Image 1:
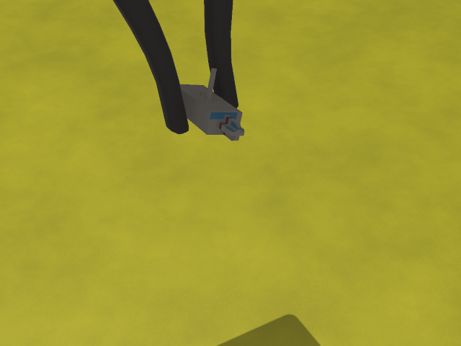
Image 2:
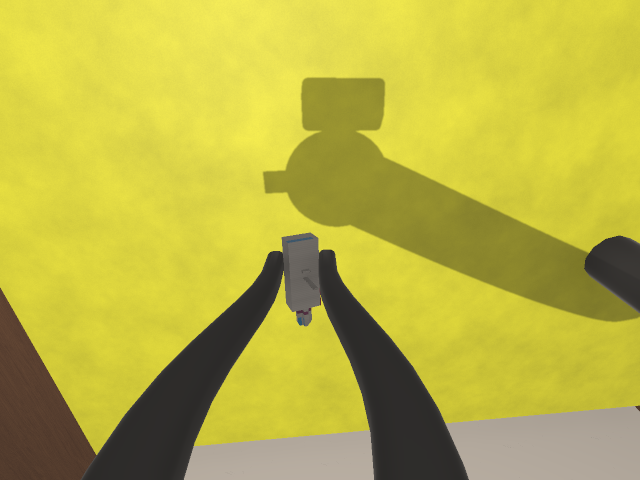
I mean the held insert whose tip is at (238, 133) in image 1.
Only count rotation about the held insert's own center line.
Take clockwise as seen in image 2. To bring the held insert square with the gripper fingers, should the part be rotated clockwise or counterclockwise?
Clockwise
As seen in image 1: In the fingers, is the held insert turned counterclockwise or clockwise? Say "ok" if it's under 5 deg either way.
Clockwise
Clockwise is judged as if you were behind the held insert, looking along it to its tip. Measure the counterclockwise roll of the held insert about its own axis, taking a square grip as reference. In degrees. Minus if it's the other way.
23
